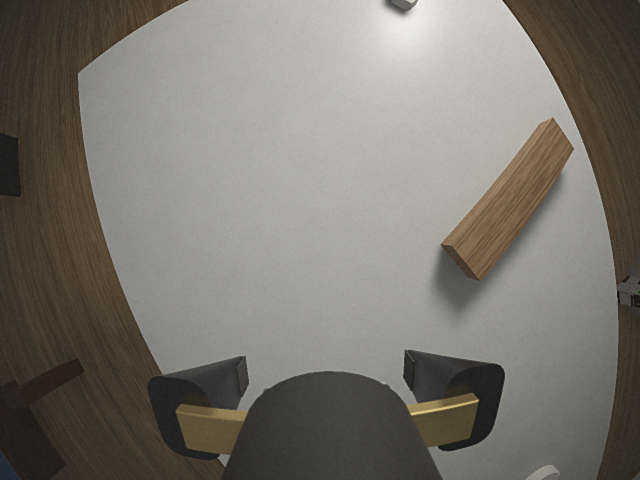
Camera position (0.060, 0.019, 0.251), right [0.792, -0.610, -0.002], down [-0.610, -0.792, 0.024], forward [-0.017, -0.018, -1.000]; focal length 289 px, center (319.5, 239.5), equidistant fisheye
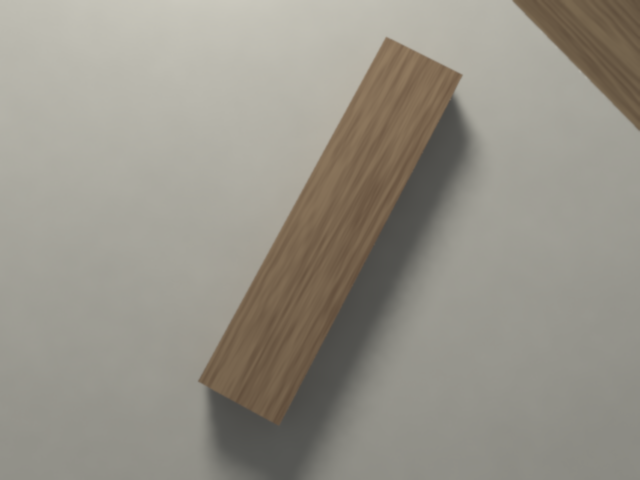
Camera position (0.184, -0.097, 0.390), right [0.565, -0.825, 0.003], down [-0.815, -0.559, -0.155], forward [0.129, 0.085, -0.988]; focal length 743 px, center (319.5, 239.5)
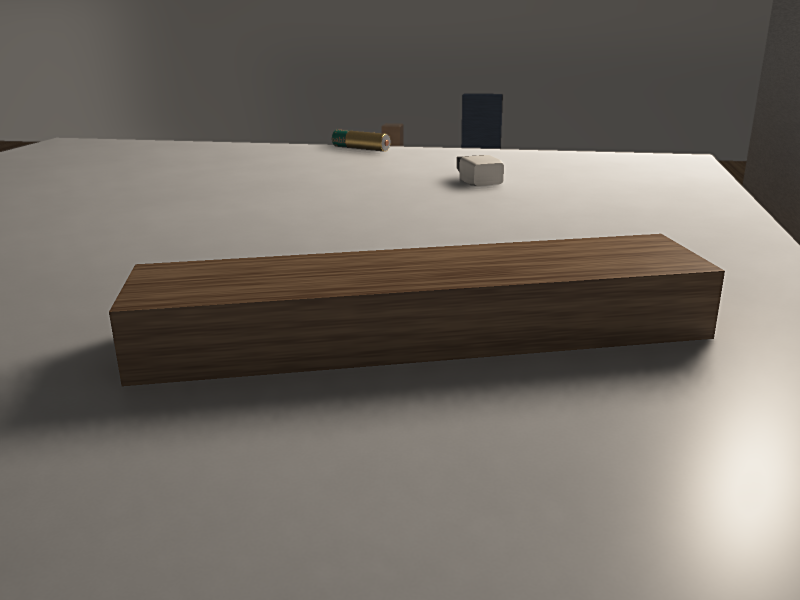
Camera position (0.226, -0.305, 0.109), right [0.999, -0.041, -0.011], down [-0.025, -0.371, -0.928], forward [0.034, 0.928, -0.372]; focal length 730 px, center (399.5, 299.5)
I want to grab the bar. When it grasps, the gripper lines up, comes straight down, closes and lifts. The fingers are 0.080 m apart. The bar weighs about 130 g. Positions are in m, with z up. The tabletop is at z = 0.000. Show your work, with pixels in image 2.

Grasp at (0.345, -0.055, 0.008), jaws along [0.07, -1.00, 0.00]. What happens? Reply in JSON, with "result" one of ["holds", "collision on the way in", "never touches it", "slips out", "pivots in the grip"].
Open fingertips: (357, 28) and (486, 99)
Their height above the table: 0.008 m
Way in: clear.
The fingers overlap it by 0.017 m from their tips.
Width at the pads: 0.044 m
Once gripped, the pads press on it head-on.
Weight: about 130 g
Center of mass: (334, 227), 0.099 m horizontally from the middle of where it's gripped
The pads can hold that.
Answer: {"result": "holds"}
